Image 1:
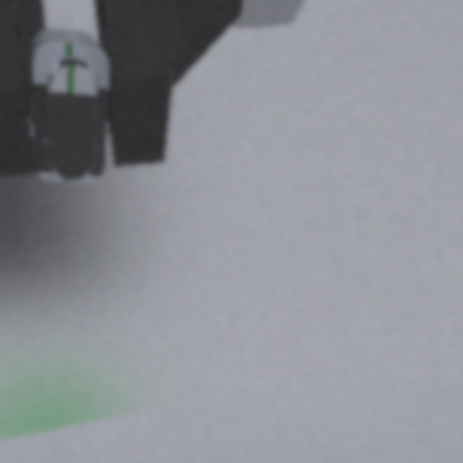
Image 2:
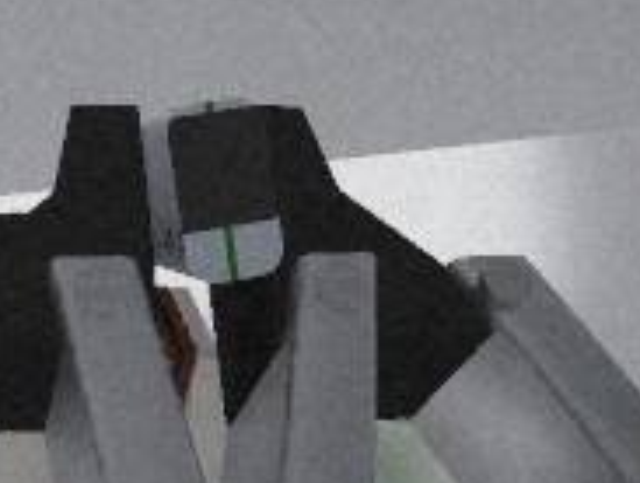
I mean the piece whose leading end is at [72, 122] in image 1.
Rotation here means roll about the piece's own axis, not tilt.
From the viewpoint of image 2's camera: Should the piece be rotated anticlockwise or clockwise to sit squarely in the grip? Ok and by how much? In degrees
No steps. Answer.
Clockwise, 9 deg
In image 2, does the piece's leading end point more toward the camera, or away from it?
Away
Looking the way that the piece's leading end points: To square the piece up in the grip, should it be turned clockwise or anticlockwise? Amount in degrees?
Clockwise, 9 deg
